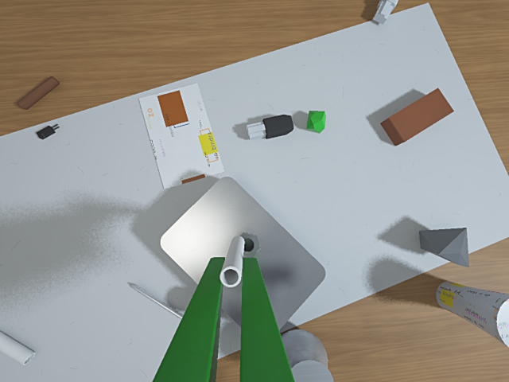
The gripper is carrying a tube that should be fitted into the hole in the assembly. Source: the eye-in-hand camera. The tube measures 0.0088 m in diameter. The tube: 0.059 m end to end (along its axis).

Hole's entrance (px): (247, 245)
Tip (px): (237, 242)
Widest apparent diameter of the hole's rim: 14 px
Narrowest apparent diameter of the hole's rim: 13 px
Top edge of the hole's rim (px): (247, 238)
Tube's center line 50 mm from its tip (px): (232, 268)
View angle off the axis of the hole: 7.0°
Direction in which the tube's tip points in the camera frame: [-0.02, -0.03, 1.00]
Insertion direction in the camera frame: [-0.05, 0.10, 0.99]
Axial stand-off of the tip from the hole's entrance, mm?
Unclear from nearly end-on: probably 13 to 31 mm. A side view would help.
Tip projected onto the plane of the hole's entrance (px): (238, 239)
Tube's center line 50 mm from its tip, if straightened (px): (235, 254)
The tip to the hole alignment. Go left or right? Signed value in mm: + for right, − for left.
6.7
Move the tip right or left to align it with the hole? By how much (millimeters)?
Right, 6.7 mm
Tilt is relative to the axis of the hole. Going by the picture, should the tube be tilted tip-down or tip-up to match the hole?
tip-down
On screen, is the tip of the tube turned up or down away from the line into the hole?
up
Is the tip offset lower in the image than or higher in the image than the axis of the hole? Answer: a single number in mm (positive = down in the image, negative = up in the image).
-4.0
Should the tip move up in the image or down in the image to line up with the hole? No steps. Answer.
Down
